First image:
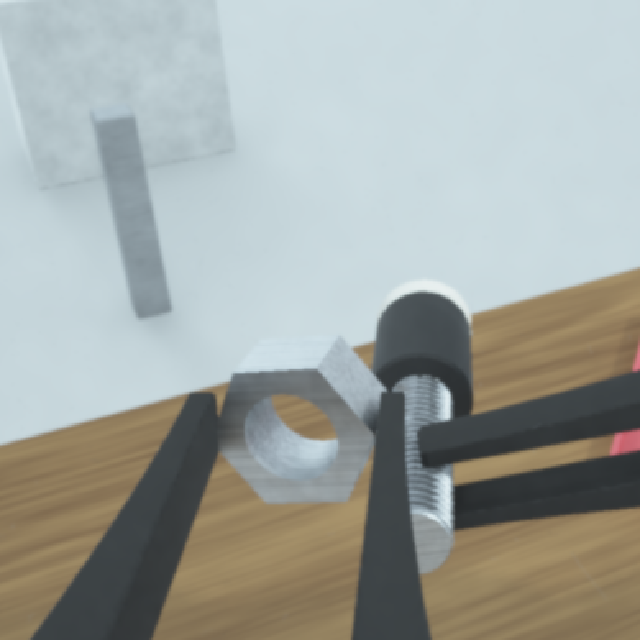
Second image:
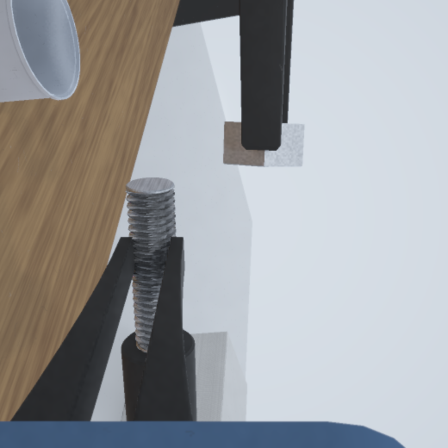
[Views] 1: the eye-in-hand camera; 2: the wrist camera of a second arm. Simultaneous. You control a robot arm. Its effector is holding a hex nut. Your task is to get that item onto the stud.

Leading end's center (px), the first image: (315, 401)
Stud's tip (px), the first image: (413, 544)
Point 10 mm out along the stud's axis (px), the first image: (411, 587)
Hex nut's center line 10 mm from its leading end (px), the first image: (291, 437)
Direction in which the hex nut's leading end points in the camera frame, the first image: [0.20, -0.42, 0.89]
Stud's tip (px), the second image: (149, 183)
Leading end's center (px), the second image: (261, 163)
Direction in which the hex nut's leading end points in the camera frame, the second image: [-0.03, 0.99, 0.15]
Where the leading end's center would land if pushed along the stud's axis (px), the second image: (261, 173)
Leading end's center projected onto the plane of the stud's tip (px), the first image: (317, 392)
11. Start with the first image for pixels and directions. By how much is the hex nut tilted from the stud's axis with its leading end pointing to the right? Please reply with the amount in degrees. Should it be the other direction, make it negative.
11
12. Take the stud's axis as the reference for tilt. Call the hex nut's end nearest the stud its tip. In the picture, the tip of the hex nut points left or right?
right
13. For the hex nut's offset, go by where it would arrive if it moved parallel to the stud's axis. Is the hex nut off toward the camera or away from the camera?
toward the camera
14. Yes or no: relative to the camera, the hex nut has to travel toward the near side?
No
